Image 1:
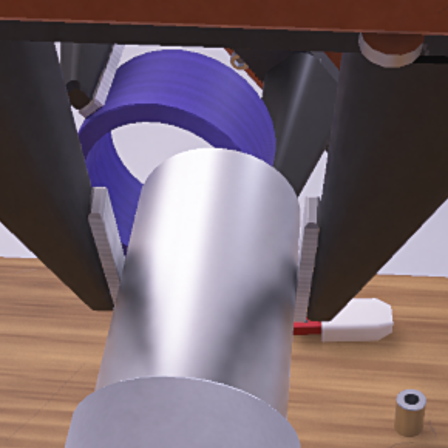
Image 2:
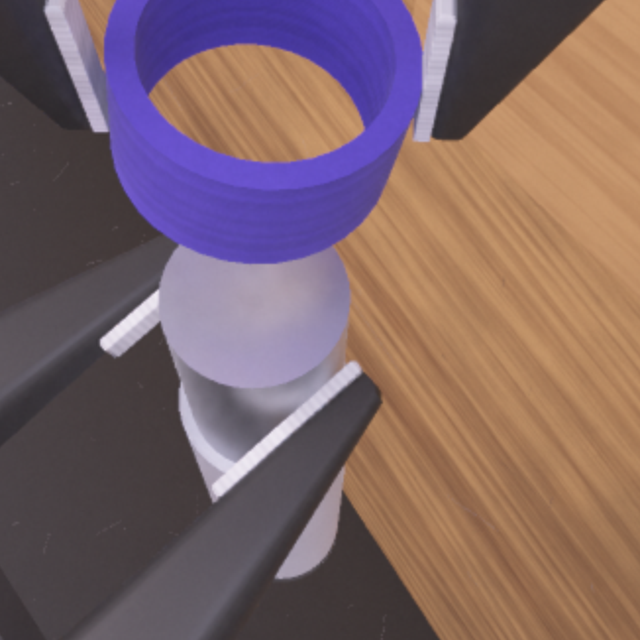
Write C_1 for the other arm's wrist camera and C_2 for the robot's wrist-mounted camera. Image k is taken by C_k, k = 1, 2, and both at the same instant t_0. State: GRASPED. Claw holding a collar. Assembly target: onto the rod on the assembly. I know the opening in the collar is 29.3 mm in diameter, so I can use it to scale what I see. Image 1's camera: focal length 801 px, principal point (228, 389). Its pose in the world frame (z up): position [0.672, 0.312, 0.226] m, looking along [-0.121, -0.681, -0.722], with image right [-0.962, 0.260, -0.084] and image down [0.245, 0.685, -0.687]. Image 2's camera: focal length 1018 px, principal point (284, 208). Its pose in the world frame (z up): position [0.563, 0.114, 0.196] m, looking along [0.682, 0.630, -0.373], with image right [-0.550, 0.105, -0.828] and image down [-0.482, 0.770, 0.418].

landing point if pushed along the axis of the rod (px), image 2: (258, 191)
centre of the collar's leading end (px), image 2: (253, 137)
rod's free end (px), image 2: (254, 295)
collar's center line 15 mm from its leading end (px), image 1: (180, 149)
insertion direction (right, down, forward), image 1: [-0.10, 0.82, -0.56]
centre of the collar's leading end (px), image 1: (162, 196)
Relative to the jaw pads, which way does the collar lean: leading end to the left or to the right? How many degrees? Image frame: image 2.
left, 7.4 degrees
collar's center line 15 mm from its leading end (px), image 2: (263, 67)
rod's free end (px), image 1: (219, 214)
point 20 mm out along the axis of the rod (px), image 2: (245, 226)
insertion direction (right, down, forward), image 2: [0.02, 0.47, 0.88]
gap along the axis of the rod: 14.2 mm
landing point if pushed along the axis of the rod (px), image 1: (149, 253)
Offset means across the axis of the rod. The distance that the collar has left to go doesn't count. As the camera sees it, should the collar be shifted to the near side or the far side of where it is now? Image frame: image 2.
the near side
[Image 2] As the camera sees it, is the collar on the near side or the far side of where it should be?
the far side
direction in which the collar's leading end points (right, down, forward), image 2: [-0.11, 0.47, 0.88]
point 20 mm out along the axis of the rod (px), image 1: (231, 132)
